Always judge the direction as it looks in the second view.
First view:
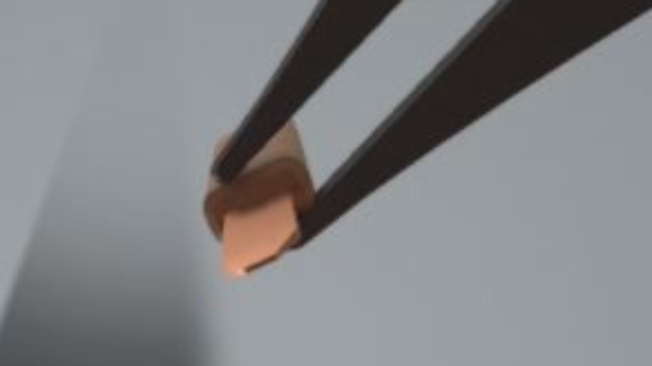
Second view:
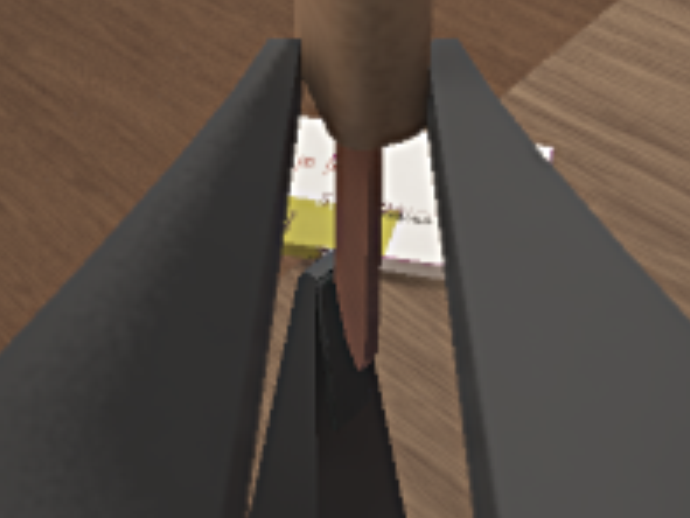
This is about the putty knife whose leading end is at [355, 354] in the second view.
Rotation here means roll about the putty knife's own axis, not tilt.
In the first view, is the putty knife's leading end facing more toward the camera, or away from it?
toward
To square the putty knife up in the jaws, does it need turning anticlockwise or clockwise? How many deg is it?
clockwise, 19°
